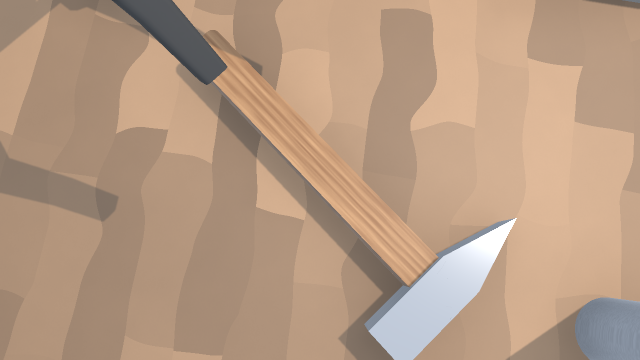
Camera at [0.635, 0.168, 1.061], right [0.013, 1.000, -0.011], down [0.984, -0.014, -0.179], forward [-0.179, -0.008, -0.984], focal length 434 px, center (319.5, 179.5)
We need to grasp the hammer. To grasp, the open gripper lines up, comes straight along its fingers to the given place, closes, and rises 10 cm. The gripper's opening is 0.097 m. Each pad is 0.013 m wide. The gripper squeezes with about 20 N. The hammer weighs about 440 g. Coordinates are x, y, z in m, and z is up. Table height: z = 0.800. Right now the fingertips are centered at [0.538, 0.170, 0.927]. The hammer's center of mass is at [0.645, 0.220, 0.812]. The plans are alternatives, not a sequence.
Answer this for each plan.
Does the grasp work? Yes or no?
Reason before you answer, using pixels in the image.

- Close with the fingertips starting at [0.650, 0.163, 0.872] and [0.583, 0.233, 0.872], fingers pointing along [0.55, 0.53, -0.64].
Open fingertips: [315, 295] and [469, 138]
Their height above the table: 0.072 m
Way in: clear.
Between the pads: nothing. They close 0.062 m to the side of it.
Answer: No

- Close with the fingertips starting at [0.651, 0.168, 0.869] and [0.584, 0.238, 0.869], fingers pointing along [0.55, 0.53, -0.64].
Open fingertips: [326, 298] and [477, 143]
Their height above the table: 0.069 m
Way in: clear.
Between the pads: nothing. They close 0.058 m to the side of it.
Answer: No
